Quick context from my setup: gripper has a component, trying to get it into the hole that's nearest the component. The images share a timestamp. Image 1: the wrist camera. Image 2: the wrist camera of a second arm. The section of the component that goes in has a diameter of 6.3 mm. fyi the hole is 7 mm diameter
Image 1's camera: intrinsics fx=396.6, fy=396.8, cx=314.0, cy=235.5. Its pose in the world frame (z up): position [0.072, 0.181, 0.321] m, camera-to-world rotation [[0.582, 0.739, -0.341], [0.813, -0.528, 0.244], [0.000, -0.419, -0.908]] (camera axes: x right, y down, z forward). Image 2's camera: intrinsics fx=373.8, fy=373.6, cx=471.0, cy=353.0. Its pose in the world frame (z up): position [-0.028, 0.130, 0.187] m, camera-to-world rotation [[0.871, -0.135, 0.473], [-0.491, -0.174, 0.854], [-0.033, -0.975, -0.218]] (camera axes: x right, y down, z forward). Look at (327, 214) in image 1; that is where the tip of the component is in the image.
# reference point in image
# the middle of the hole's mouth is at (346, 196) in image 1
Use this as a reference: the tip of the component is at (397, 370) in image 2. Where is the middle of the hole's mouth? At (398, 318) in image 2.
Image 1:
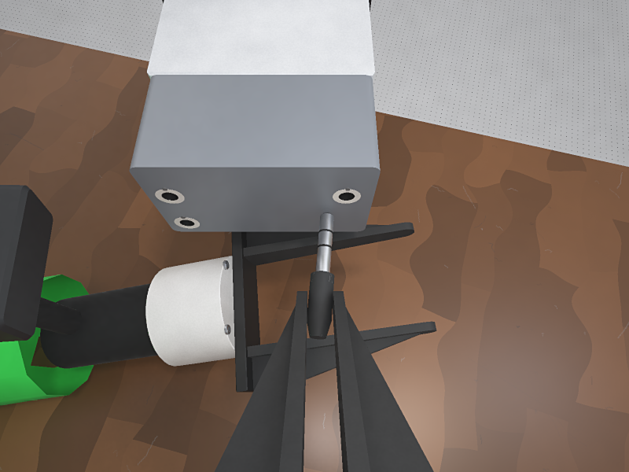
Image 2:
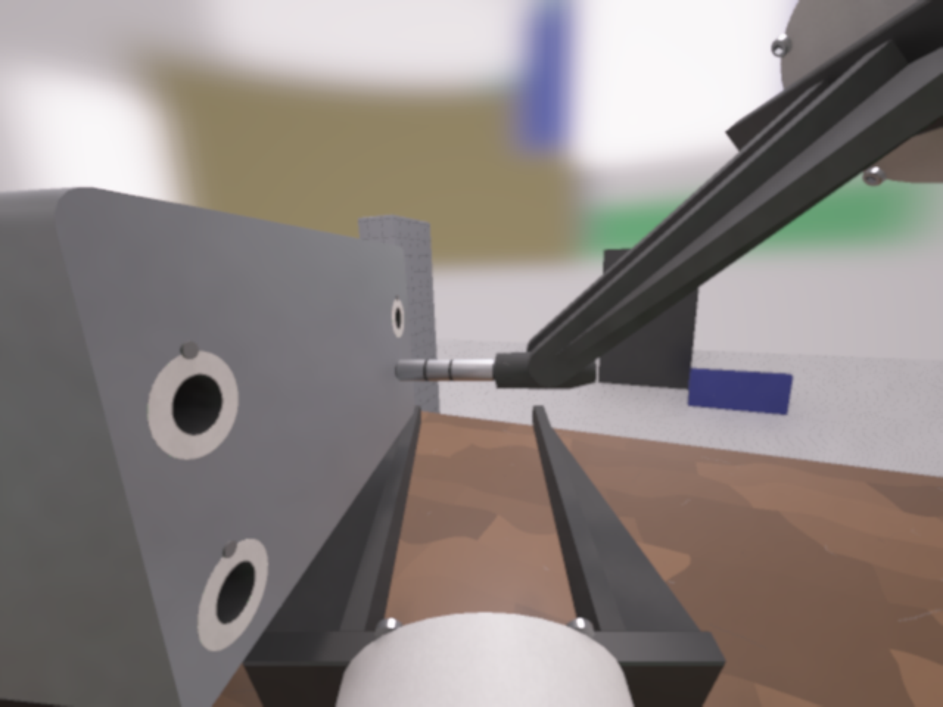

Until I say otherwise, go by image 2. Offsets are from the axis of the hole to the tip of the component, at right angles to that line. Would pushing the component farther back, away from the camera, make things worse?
No
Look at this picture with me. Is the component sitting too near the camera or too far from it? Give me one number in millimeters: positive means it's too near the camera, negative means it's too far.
+5.1 mm
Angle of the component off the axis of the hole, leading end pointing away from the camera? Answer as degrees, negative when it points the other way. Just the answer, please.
+5
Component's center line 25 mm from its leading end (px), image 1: (323, 264)
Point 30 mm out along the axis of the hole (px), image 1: (349, 261)
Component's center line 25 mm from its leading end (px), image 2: (479, 370)
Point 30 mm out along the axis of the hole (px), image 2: (494, 316)
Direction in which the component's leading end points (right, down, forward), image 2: [-0.98, 0.01, 0.19]
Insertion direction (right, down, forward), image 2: [-0.99, 0.01, 0.11]
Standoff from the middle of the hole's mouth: 1.1 mm
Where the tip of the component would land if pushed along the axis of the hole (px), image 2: (394, 370)
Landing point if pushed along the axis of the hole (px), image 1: (327, 212)
